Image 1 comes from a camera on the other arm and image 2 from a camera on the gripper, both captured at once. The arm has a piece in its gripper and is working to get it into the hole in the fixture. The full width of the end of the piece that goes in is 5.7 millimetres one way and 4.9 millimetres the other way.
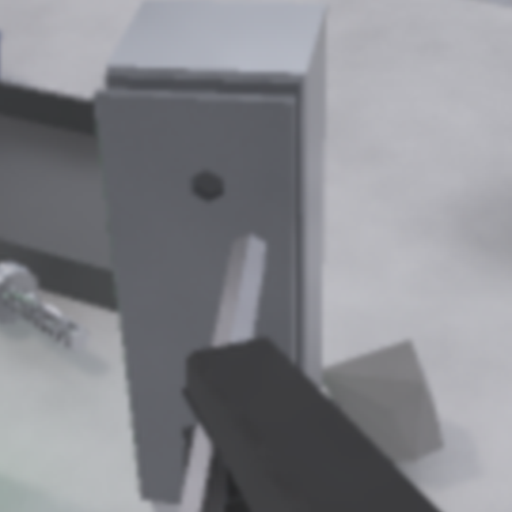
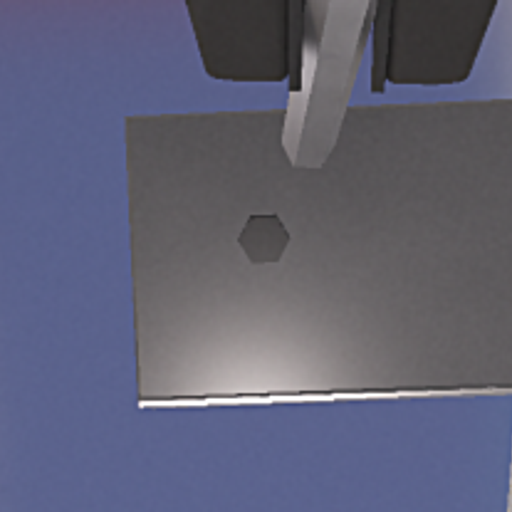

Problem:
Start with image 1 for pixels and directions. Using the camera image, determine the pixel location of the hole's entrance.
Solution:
[207, 186]
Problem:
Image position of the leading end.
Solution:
[249, 248]
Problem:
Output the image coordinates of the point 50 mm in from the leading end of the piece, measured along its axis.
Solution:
[206, 485]
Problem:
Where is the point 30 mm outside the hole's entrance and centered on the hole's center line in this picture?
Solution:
[164, 297]
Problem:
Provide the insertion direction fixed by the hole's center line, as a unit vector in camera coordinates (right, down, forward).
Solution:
[0.24, -0.62, 0.74]
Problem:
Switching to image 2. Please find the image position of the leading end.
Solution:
[308, 144]
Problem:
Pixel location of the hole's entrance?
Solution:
[264, 238]
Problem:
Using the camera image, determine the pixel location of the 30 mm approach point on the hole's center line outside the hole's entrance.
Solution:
[266, 200]
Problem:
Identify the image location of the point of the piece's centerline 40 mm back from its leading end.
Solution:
[338, 17]
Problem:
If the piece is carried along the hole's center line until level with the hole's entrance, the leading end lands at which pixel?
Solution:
[305, 159]
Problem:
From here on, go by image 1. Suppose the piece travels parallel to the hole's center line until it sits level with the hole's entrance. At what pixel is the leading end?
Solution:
[259, 215]
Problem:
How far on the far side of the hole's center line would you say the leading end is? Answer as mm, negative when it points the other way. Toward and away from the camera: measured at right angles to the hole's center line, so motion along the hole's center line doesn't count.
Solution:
2.0
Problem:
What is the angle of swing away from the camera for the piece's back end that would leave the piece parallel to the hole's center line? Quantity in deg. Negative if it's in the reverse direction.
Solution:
0
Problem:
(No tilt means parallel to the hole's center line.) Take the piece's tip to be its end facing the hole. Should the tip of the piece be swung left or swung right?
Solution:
It should be swung right.
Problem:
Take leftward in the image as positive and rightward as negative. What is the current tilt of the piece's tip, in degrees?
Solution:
4°
